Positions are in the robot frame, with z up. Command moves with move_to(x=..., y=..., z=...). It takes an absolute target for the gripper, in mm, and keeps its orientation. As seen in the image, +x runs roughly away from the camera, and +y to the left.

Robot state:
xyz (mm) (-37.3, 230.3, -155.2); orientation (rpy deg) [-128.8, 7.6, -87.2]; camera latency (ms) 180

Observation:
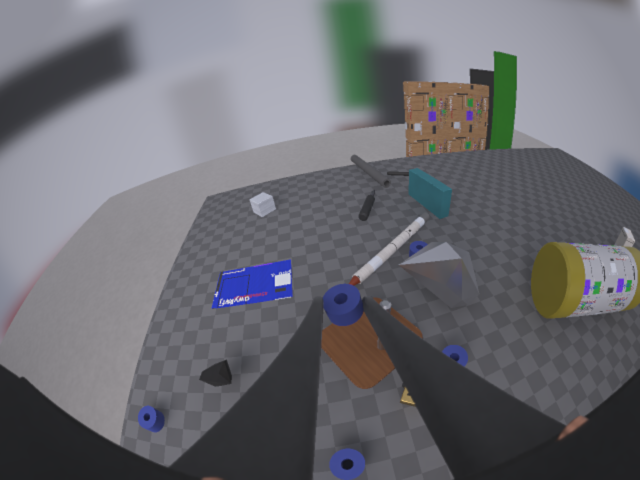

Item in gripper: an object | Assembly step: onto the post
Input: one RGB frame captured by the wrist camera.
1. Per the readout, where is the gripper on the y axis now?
230.3
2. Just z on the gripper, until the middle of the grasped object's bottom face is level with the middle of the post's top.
move_to(x=-37.3, y=230.3, z=-158.3)
